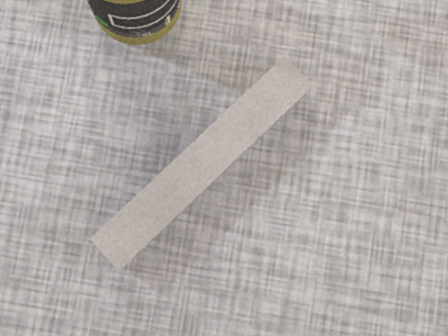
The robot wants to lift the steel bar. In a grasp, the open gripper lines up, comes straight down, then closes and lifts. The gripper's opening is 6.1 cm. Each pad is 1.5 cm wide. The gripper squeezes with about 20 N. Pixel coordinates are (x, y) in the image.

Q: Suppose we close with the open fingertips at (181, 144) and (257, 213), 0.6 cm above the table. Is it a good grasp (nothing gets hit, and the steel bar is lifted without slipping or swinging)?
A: Yes
